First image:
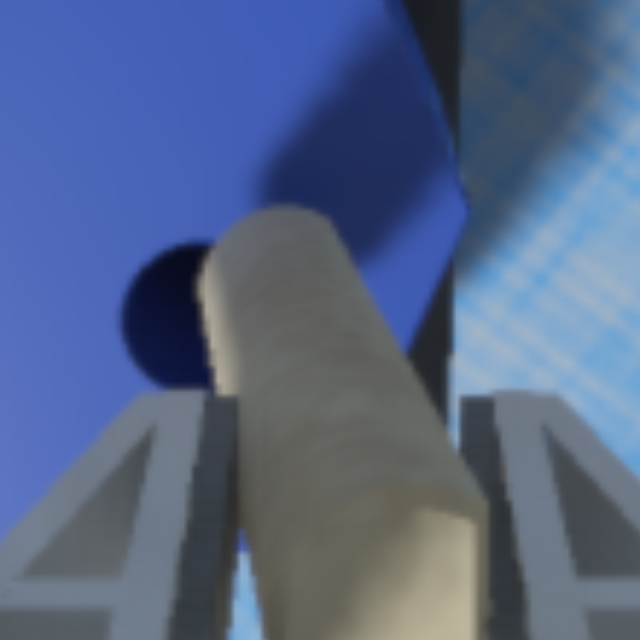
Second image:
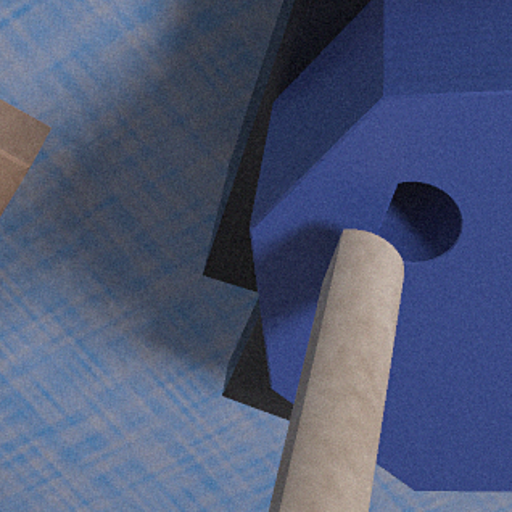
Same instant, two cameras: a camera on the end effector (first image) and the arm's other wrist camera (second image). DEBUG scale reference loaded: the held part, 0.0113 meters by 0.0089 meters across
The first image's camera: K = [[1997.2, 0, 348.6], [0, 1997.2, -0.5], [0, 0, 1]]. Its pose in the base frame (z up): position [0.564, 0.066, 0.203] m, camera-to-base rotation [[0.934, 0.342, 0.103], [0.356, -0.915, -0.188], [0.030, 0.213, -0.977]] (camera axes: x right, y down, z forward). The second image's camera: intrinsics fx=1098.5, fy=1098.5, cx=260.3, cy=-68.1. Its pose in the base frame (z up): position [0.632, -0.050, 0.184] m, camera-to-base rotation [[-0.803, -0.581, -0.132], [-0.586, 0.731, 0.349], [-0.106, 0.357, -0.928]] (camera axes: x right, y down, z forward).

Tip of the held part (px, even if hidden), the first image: (282, 285)
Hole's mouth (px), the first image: (205, 320)
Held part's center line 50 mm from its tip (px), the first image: (371, 525)
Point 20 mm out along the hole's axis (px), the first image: (192, 439)
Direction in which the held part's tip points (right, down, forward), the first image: [-0.11, -0.07, 0.99]
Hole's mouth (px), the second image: (412, 223)
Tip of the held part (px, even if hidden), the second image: (358, 260)
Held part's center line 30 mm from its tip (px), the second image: (315, 475)
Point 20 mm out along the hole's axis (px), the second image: (416, 334)
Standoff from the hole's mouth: 5 mm
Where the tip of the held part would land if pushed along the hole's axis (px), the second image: (359, 237)
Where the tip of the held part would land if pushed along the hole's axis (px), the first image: (282, 262)
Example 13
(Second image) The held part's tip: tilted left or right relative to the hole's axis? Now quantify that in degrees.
Right, 7 deg
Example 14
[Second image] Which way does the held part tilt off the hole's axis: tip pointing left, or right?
Right
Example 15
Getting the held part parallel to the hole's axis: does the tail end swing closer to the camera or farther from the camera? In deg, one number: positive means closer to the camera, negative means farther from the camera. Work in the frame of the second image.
+6
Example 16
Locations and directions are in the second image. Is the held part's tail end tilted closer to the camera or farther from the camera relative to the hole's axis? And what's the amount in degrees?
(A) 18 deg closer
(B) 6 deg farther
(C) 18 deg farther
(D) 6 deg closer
B
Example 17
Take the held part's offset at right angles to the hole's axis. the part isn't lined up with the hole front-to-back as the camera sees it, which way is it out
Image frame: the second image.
back, away from the camera
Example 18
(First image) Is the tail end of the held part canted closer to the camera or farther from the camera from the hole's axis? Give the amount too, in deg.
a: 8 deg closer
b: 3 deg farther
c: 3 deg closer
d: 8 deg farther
a
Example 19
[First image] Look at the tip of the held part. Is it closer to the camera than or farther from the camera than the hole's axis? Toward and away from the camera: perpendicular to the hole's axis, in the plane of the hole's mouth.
Closer
